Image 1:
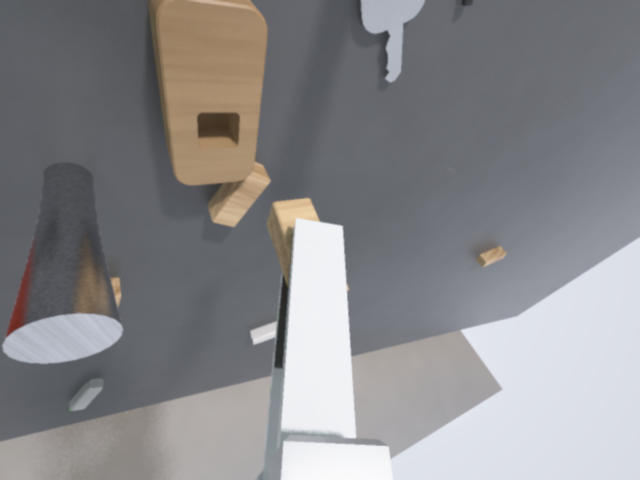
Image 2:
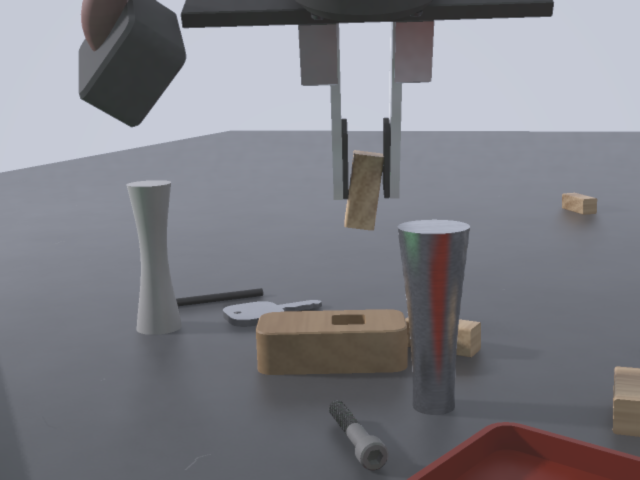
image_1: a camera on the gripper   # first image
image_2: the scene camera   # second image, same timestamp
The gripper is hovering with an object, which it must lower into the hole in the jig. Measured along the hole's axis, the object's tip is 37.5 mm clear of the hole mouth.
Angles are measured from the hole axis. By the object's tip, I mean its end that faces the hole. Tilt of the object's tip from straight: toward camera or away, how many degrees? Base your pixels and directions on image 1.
Toward, 8°

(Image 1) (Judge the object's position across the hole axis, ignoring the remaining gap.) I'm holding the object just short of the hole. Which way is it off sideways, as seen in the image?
Right.

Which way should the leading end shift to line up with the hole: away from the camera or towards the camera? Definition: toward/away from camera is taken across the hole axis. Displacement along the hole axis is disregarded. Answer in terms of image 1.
Towards

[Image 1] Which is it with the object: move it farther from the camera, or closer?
Move it closer to the camera, 10.2 mm.
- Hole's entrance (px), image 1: (219, 131)
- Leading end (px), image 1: (287, 212)
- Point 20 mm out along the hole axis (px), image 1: (234, 167)
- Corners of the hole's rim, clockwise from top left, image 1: (196, 112), (240, 112), (238, 147), (198, 149)
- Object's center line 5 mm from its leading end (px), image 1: (292, 225)
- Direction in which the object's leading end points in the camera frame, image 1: [-0.35, -0.83, 0.43]
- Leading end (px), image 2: (359, 226)
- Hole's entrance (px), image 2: (348, 319)
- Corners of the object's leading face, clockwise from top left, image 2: (344, 221), (373, 224), (374, 230), (344, 227)
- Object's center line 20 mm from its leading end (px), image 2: (365, 179)
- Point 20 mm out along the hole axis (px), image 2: (347, 273)
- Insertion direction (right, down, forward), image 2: [0.03, 0.98, 0.21]
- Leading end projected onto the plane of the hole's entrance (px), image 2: (360, 310)
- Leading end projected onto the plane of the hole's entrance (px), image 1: (253, 143)
